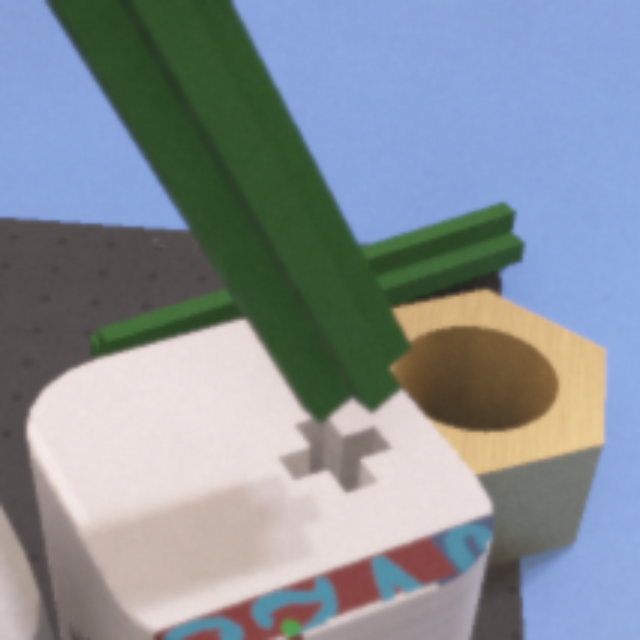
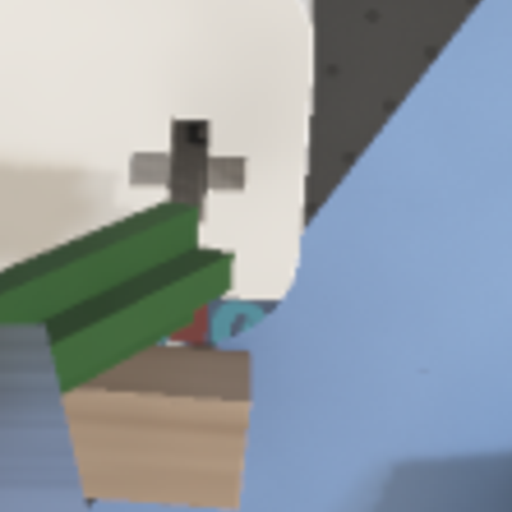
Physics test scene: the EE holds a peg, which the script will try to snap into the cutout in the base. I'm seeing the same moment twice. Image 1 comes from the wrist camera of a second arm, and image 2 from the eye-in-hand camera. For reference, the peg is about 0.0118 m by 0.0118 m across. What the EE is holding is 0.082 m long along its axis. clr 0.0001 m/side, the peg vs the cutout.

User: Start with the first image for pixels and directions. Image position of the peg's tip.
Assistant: (358, 381)

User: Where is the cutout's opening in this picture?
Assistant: (335, 452)

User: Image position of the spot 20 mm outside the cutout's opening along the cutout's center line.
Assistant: (347, 291)

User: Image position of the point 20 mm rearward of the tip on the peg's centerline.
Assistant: (262, 215)

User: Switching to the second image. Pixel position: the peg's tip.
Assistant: (181, 260)

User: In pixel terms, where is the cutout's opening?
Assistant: (188, 171)

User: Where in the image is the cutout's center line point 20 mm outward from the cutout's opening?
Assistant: (181, 269)

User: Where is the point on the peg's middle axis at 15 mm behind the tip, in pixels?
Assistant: (107, 297)

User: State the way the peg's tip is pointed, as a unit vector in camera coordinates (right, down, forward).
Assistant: [0.42, -0.17, 0.89]

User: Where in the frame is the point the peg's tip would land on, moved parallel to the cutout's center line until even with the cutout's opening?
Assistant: (185, 202)

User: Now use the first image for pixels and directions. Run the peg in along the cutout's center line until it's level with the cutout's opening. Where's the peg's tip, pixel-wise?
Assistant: (350, 474)

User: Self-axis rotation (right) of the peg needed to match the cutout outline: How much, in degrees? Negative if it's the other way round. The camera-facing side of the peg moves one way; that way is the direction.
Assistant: -3

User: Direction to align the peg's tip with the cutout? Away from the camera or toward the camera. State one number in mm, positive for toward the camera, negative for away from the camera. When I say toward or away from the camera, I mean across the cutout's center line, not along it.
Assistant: -3

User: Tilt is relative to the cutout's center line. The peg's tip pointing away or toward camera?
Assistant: away

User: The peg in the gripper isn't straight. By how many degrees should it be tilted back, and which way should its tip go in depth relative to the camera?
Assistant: 2°, tip toward the camera

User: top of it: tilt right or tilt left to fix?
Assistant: right

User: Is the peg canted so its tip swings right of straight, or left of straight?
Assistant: Right

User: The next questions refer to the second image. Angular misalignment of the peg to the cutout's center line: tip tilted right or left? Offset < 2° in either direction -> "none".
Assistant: Right
